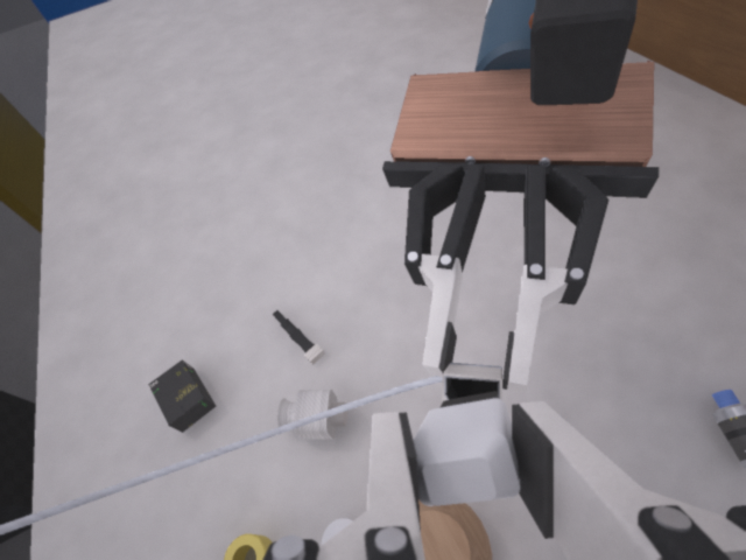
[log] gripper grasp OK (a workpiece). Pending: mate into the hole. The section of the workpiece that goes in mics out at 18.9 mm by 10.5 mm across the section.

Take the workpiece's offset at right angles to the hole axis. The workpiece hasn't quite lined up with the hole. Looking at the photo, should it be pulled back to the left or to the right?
It should be pulled back to the left.
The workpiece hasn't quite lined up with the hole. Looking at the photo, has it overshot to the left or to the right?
It has overshot to the right.
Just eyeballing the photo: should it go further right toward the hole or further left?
It should go further left.
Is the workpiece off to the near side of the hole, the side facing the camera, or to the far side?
far
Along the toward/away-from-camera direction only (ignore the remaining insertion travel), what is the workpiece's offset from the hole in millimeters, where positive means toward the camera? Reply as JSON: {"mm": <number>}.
{"mm": -2}
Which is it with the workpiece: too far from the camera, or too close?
Too far from the camera, 2 mm.
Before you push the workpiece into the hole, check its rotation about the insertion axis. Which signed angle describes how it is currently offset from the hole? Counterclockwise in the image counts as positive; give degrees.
+16°
